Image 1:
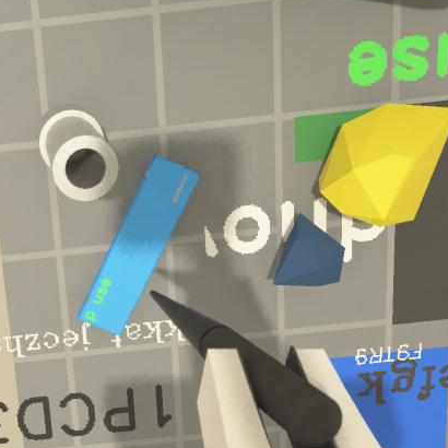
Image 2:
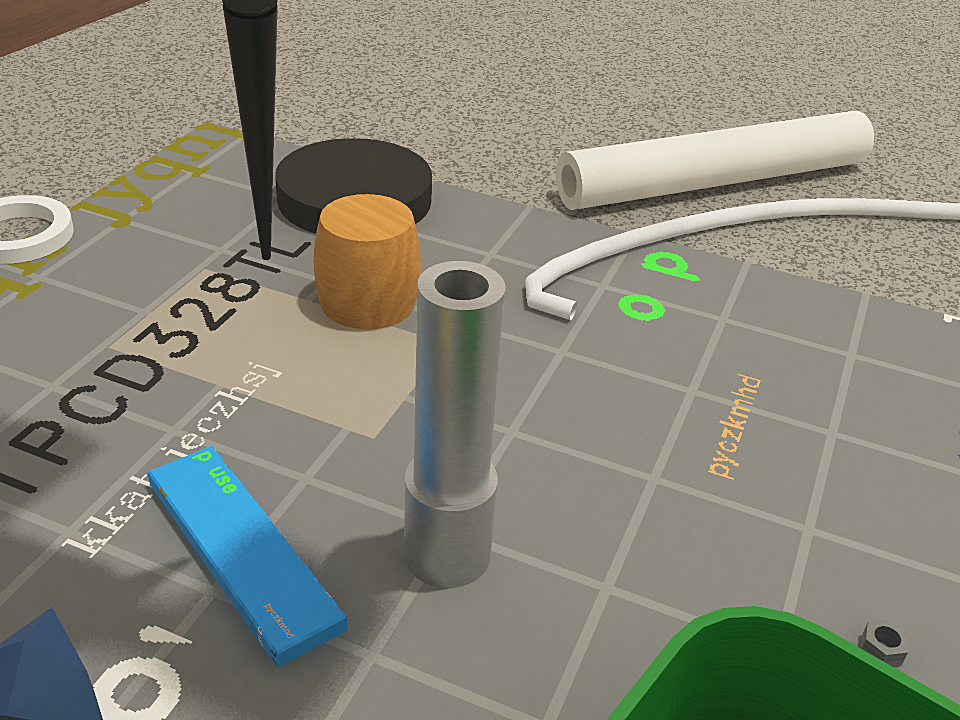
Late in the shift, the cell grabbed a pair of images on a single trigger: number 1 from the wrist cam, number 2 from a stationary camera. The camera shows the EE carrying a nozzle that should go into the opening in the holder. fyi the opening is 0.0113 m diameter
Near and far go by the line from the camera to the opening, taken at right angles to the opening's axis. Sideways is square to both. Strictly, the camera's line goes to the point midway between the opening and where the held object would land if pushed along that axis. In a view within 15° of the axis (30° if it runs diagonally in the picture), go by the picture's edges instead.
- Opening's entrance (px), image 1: x=85, y=168
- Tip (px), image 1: x=152, y=293
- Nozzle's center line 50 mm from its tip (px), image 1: x=212, y=339
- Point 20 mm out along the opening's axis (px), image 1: x=92, y=181
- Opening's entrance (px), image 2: x=461, y=284
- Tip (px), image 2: x=266, y=257
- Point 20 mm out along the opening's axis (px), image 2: x=466, y=199
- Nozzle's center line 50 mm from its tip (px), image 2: x=251, y=30
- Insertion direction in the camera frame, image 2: [-0.06, 0.79, 0.61]
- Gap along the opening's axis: 4.3 mm
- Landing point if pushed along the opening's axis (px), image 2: x=267, y=274
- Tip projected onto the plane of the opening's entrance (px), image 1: x=150, y=288
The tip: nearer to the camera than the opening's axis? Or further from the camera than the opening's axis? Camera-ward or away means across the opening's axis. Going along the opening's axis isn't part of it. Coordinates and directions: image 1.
Further
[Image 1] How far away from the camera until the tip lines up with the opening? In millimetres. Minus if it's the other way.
-39.9
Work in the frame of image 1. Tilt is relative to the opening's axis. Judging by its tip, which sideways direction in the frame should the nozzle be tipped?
Right
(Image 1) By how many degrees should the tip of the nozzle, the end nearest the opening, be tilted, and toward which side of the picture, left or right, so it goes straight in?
8° to the right
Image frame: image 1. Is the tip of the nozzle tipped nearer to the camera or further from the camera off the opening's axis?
Further
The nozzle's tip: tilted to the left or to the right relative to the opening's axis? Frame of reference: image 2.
Left
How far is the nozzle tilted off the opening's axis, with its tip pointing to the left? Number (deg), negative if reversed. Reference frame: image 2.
2
